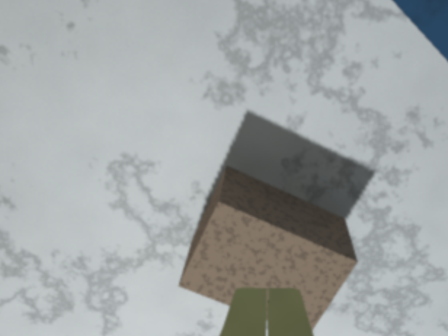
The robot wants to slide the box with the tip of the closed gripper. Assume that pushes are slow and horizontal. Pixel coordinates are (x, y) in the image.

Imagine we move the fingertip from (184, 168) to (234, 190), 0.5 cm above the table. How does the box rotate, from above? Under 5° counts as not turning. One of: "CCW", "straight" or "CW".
CW
